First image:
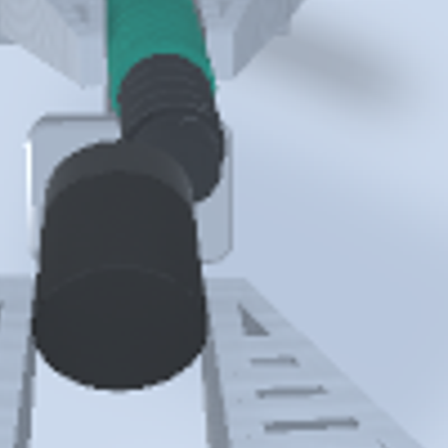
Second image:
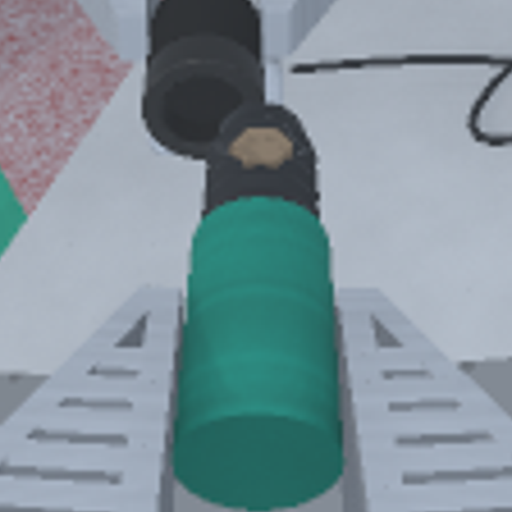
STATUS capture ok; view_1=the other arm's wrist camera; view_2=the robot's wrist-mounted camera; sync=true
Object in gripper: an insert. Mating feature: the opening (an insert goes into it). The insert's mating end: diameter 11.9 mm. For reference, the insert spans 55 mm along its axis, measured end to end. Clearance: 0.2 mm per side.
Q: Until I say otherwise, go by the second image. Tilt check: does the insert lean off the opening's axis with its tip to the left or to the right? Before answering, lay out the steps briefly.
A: Tip at [261, 136]
50 mm back along its center line: [258, 429]
If it were straight, that would be at [278, 435]
The difference has a component of 20.5 px to the left
At about 10.31 px/mm, that's 20.5 / 10.31 = 2.0 mm
Its tail end leans asin(2.0 / 50) = 2° that way, so its tip points to the right
Answer: right
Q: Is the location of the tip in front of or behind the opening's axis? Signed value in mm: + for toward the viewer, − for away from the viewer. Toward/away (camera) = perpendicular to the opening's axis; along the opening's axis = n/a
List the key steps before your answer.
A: Tip at [261, 136], opening at [204, 112]
Gap along the axis ≈ 9.7 mm
Pushed straight in, it lands at [259, 95]
Its miss has a component of 16.5 px toward the viewer
Scale that way ≈ 5.66 px/mm
Offset = 16.5 / 5.66 = 2.9 mm
Answer: 2.9
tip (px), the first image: [178, 174]
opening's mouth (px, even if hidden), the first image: [118, 200]
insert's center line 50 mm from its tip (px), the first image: [150, 19]
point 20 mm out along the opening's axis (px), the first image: [117, 116]
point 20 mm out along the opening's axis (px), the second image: [201, 202]
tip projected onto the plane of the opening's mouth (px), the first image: [183, 218]
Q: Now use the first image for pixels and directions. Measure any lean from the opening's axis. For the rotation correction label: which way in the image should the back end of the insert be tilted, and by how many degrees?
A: Right, 2°
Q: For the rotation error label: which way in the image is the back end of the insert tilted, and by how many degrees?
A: Left, 2°
